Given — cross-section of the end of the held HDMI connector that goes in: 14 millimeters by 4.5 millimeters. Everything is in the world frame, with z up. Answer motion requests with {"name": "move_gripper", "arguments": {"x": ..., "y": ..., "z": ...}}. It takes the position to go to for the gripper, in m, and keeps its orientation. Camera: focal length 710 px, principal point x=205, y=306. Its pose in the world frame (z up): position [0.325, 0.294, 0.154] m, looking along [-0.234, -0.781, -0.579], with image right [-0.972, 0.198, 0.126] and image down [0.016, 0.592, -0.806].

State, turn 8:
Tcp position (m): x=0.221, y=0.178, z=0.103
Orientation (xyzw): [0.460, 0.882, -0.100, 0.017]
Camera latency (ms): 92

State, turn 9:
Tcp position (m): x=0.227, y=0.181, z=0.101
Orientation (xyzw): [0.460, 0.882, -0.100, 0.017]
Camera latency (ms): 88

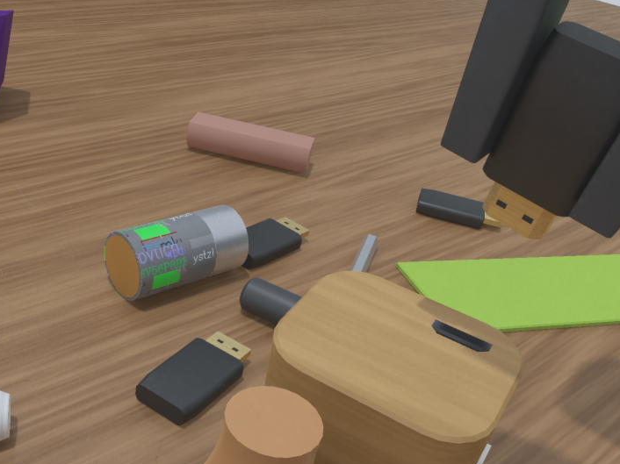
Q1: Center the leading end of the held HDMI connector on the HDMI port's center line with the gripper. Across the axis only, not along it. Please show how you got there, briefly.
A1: Now at x=0.227, y=0.181, z=0.101
Move by x=0.004, y=0.004, z=-0.001
x: 0.227 + 0.004 = 0.231
y: 0.181 + 0.004 = 0.185
z: 0.101 - 0.001 = 0.100
=> {"name": "move_gripper", "arguments": {"x": 0.231, "y": 0.185, "z": 0.100}}
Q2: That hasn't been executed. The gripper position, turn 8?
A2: x=0.221, y=0.178, z=0.103
